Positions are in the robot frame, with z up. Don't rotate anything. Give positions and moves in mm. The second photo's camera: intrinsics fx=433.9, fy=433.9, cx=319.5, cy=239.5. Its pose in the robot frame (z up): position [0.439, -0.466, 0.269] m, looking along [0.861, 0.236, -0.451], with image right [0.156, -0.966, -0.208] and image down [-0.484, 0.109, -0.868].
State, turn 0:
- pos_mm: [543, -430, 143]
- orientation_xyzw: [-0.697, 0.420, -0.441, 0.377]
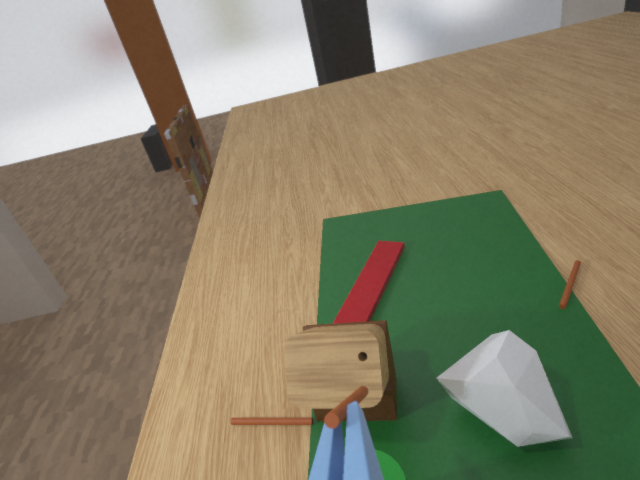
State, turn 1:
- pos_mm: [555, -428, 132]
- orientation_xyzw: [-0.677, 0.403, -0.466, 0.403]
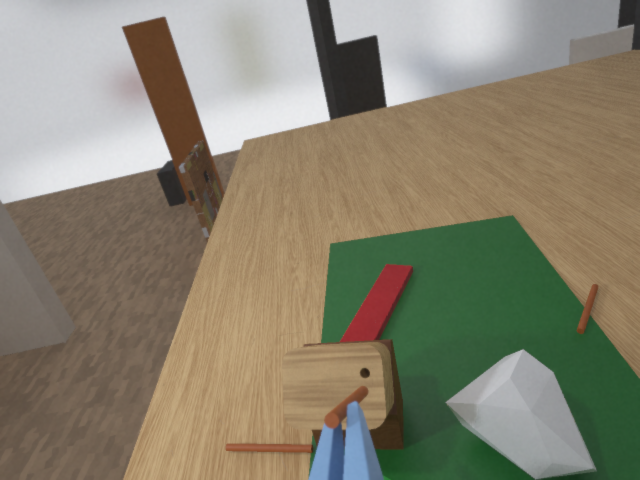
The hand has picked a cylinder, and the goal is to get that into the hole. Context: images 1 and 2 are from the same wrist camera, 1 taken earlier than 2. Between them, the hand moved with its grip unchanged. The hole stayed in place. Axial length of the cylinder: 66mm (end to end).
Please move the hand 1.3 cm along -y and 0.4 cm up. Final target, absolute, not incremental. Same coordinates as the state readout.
[555, -441, 136]

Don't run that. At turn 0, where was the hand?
[543, -430, 143]

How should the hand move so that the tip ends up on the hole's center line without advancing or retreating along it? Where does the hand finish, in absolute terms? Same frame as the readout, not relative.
[559, -425, 137]
